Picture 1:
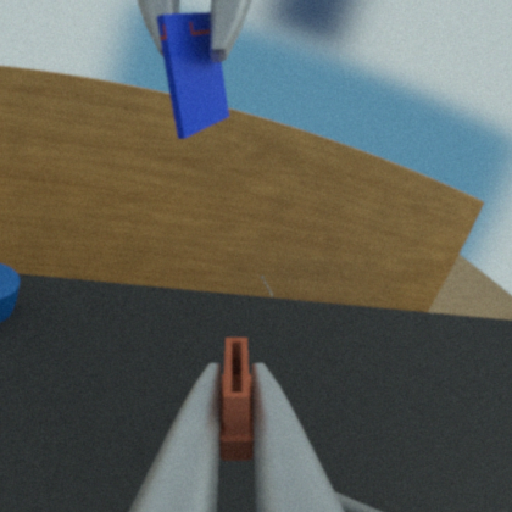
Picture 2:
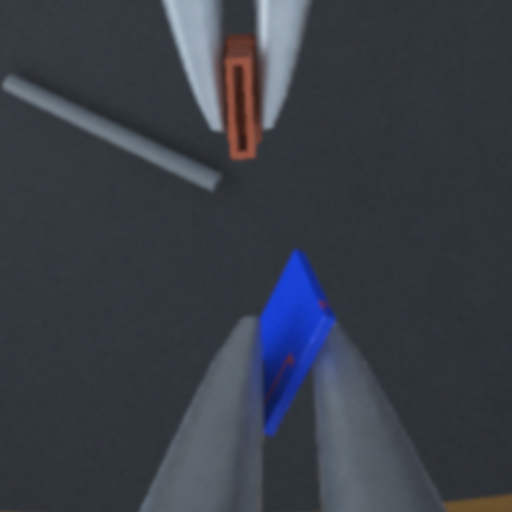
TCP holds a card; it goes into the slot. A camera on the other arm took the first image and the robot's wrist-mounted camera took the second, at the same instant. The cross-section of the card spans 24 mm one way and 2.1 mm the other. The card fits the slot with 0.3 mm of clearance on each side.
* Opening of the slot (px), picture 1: (236, 364)
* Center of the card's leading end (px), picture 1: (205, 127)
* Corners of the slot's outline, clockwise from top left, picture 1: (231, 341), (241, 341), (241, 391), (231, 391)
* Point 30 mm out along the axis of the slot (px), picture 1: (236, 264)
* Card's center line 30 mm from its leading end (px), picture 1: (188, 20)
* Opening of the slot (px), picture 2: (240, 109)
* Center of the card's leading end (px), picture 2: (274, 301)
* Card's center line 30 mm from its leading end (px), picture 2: (296, 372)
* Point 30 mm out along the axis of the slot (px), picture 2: (235, 150)
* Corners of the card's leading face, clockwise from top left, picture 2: (294, 248), (304, 252), (254, 351), (245, 348)
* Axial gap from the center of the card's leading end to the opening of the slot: 62.6 mm
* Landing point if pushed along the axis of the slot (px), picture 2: (274, 178)
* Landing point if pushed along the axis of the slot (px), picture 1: (210, 327)
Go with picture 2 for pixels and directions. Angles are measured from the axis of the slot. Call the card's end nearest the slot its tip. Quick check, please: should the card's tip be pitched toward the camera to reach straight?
Yes
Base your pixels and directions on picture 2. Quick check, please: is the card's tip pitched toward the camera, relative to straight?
No
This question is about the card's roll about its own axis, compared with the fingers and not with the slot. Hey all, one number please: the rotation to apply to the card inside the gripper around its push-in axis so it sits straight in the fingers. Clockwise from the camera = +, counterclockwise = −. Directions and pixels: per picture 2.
-27°
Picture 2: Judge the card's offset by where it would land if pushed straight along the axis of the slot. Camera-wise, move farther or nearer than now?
Nearer
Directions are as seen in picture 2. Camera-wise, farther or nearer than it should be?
Farther
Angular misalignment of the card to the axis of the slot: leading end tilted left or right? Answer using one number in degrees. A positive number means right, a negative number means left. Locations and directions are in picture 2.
-6
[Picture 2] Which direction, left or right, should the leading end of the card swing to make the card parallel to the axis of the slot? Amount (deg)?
Right, 6°
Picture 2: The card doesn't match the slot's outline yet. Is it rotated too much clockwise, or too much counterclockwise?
It's rotated too much clockwise.
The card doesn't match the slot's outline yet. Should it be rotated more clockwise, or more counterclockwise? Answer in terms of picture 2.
It should be rotated more counterclockwise.
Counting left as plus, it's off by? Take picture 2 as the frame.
-10.3 mm
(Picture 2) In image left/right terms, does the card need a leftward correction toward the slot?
Yes
